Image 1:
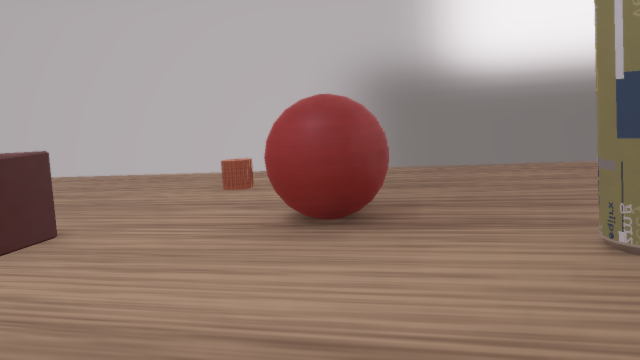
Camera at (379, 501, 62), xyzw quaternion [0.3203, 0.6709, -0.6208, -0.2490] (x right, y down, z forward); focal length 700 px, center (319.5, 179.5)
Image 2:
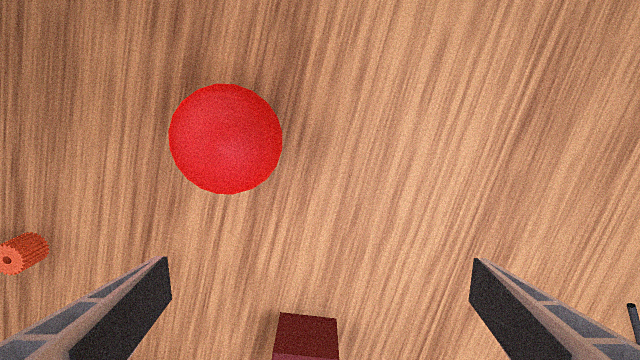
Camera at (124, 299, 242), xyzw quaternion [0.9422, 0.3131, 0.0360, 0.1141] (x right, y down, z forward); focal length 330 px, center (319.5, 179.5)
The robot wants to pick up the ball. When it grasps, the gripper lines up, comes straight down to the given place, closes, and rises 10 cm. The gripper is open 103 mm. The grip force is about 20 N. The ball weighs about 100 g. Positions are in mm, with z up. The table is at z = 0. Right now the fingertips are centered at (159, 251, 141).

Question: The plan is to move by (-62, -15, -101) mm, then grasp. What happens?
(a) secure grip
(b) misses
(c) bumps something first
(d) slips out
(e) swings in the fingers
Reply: a

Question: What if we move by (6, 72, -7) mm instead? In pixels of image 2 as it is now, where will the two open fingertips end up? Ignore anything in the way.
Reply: (310, 117) and (627, 118)

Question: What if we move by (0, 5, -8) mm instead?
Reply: (186, 256) and (469, 258)

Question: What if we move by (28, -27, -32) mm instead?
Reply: (224, 316) and (445, 317)
